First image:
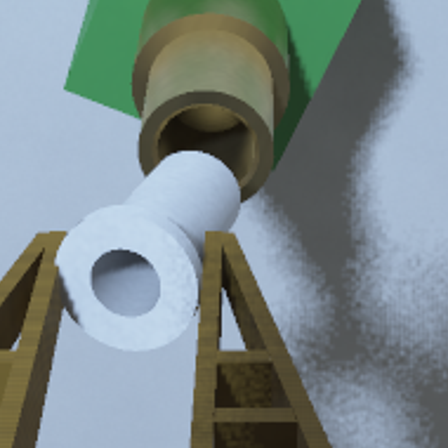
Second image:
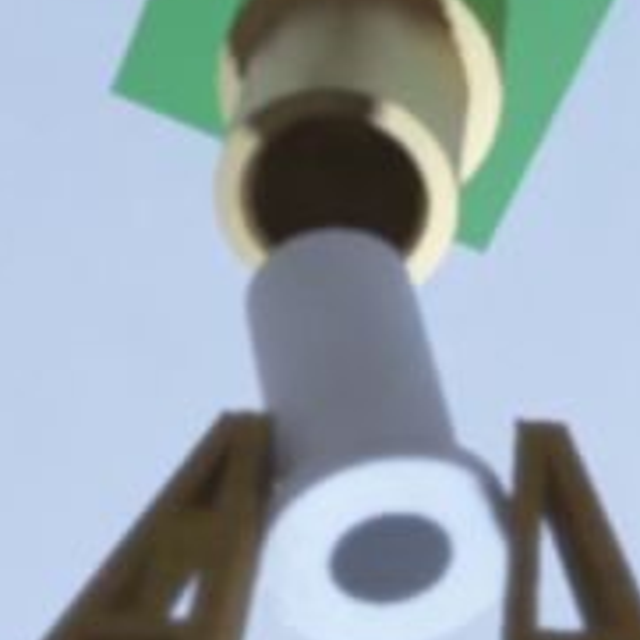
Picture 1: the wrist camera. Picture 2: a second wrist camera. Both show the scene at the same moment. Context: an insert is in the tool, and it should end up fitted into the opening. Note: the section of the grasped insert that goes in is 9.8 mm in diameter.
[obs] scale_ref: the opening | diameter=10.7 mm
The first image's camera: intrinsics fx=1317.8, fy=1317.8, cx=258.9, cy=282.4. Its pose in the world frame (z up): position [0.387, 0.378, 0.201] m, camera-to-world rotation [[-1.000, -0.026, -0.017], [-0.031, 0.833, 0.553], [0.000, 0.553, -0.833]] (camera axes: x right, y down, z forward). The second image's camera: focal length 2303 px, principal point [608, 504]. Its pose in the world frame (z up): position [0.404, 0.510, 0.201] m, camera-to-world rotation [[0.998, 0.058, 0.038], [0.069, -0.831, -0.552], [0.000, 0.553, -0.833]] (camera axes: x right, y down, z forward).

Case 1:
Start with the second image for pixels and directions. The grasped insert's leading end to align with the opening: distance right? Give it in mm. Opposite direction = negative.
-0.9

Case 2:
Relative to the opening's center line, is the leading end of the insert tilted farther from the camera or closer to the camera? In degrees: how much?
Closer, 6°

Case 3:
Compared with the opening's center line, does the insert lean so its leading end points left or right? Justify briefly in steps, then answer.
Leading end at [329, 300]
20 mm back along its center line: [385, 535]
If it were straight, that would be at [289, 491]
The difference has a component of 103.3 px right
At about 19.78 px/mm, that's 103.3 / 19.78 = 5.2 mm
Its tail end leans asin(5.2 / 20) = 15° that way, so its leading end points left
Final answer: Left

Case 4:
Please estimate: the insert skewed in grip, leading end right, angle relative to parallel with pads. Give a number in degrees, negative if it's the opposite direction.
-14

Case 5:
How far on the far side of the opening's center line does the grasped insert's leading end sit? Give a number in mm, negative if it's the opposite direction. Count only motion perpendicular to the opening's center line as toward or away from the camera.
0.6
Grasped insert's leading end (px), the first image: [194, 196]
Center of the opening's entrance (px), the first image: [205, 152]
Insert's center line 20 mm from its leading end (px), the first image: [132, 275]
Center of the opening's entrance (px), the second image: [335, 201]
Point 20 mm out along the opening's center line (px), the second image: [298, 366]
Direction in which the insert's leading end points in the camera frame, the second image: [-0.23, -0.66, 0.71]
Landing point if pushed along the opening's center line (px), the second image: [347, 214]
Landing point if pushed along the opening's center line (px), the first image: [198, 146]

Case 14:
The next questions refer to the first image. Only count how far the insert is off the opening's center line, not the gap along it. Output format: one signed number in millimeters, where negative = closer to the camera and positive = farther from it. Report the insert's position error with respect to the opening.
-0.8

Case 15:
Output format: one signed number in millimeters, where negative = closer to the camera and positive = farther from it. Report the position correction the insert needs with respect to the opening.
0.8

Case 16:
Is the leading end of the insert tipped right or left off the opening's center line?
Right

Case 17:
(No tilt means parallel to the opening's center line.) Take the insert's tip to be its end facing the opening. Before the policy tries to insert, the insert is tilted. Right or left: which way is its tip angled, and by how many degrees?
Right, 14 degrees
